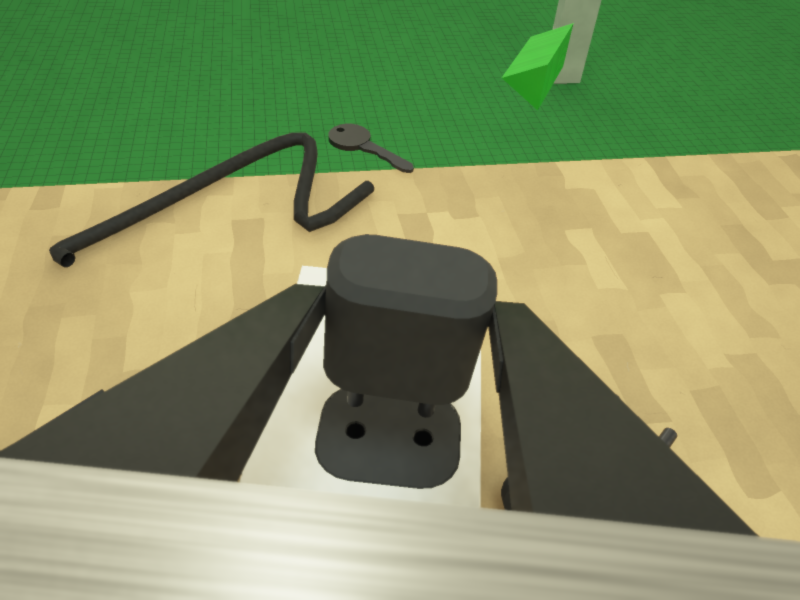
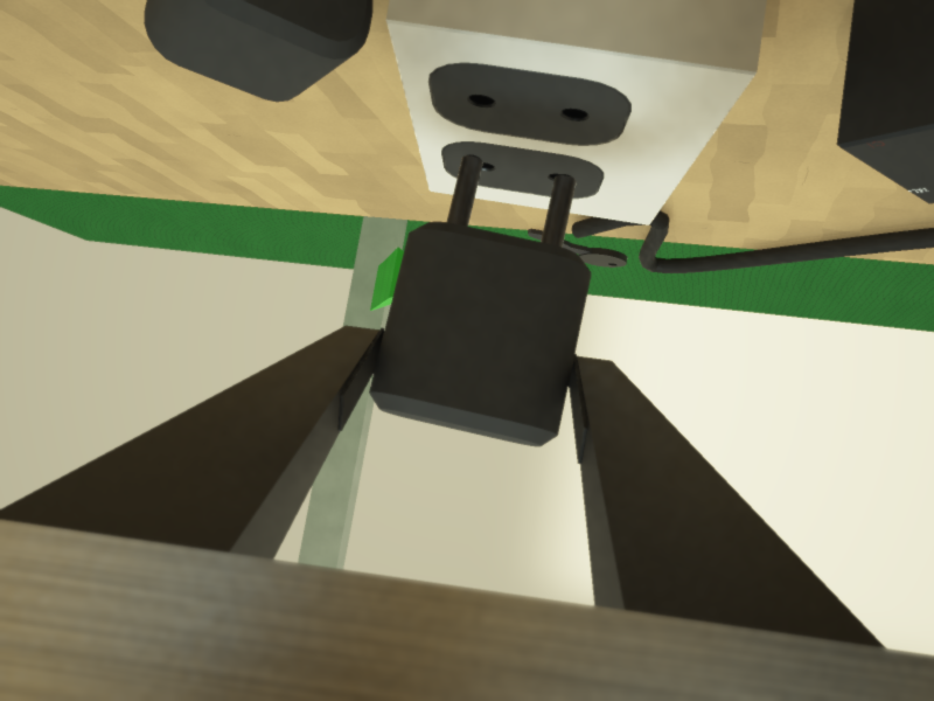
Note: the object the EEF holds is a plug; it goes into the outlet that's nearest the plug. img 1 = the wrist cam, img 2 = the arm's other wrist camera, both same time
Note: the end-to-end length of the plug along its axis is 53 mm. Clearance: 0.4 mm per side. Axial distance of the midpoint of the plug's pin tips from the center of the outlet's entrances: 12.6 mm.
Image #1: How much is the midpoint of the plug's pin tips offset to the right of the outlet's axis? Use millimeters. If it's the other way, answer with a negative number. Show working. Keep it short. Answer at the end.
Tip at [390, 406], outlet at [389, 433]
Gap along the axis ≈ 12.6 mm
Pushed straight in, it lands at [388, 433]
Its miss has a component of 1.2 px to the left
Scale that way ≈ 3.57 px/mm
Offset = 1.2 / 3.57 = 0.3 mm
Answer: -0.3

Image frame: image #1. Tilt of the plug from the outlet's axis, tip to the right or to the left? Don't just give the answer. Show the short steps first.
Tip at [390, 406]
50 mm back along its center line: [412, 276]
If it were straight, that would be at [401, 267]
The difference has a component of 12.0 px to the right
At about 4.67 px/mm, that's 12.0 / 4.67 = 2.6 mm
Its rear end leans asin(2.6 / 50) = 3° that way, so its tip points to the left
Answer: left

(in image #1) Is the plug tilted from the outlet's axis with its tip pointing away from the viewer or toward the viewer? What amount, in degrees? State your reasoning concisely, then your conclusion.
Tip at [390, 406]
50 mm back along its center line: [412, 276]
If it were straight, that would be at [401, 267]
The difference has a component of 7.9 px toward the viewer
At about 3.14 px/mm, that's 7.9 / 3.14 = 2.5 mm
Its rear end leans asin(2.5 / 50) = 3° that way, so its tip points away from the viewer
Answer: 3 degrees away

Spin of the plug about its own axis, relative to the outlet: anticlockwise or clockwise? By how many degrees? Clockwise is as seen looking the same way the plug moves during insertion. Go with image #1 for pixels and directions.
1 degree clockwise

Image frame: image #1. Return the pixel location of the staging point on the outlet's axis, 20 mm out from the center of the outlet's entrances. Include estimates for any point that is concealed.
[392, 389]

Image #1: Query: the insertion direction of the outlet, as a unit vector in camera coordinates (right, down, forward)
[-0.05, 0.71, 0.70]

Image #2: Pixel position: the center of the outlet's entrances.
[527, 108]

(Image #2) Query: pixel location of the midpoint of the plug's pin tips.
[519, 167]

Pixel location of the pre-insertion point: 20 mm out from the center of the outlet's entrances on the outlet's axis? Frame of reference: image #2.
[511, 203]

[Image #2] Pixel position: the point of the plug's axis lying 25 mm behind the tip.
[492, 286]

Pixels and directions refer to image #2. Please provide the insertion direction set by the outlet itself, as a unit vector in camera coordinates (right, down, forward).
[0.17, -0.98, 0.11]

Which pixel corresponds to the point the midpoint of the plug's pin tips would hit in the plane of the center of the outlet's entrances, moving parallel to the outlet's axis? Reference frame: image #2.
[529, 108]
